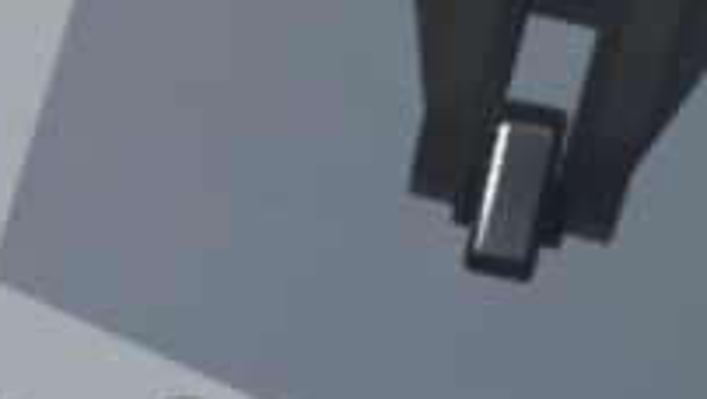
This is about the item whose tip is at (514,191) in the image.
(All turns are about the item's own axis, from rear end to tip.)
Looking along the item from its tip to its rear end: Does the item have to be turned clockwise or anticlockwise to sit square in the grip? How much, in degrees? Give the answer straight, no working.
3° clockwise
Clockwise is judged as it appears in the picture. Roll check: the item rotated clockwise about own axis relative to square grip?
No
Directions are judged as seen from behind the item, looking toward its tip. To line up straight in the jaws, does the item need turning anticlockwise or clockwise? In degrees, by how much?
3° anticlockwise
